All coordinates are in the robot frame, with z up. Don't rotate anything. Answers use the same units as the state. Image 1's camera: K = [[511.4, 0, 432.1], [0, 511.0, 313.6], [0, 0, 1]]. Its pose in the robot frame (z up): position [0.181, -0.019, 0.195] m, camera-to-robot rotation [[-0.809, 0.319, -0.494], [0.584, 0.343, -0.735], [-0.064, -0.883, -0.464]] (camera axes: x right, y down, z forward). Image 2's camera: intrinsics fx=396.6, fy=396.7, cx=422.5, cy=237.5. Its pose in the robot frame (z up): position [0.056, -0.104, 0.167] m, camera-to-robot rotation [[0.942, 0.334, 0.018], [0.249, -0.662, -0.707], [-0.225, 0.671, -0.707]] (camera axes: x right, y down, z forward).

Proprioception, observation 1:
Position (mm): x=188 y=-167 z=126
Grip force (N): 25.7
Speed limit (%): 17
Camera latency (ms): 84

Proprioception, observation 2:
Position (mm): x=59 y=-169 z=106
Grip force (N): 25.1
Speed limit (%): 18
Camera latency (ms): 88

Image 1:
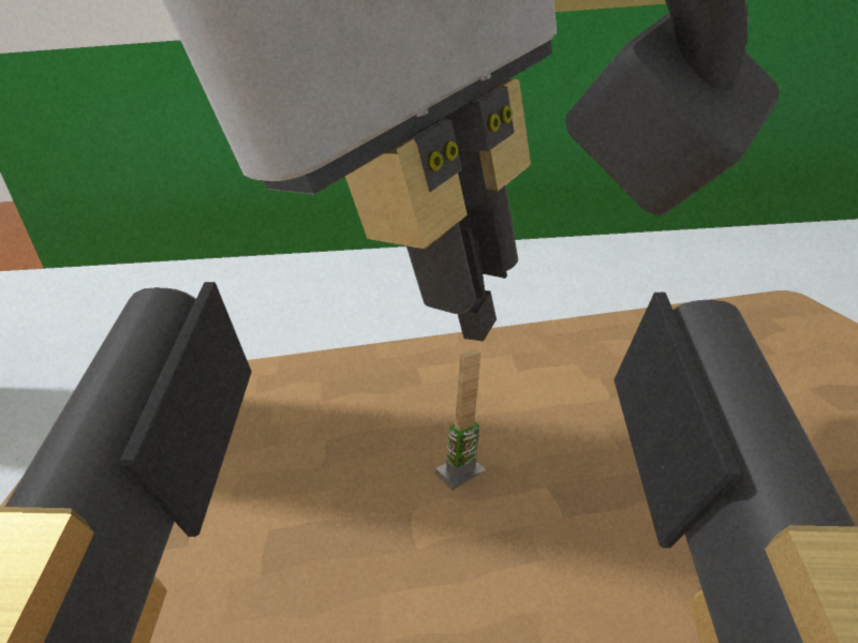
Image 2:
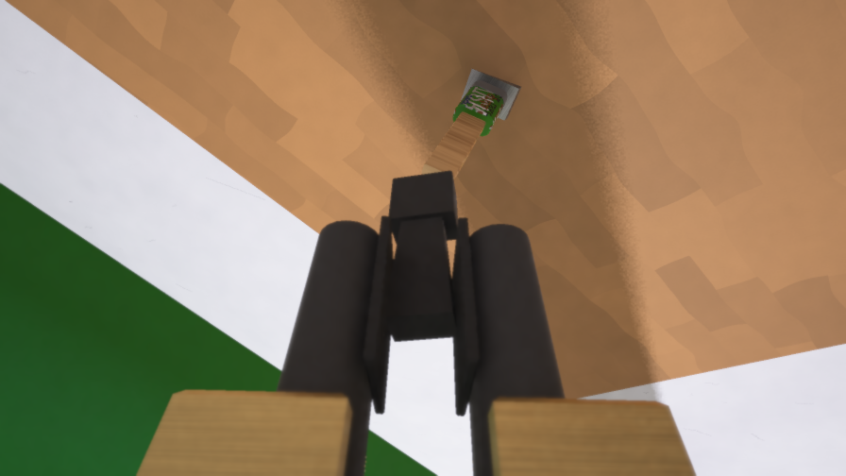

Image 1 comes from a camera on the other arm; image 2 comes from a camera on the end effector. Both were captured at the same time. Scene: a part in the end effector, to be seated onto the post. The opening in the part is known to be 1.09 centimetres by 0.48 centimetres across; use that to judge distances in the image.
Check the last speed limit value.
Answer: 18%

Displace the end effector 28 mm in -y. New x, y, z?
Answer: x=59 y=-197 z=106
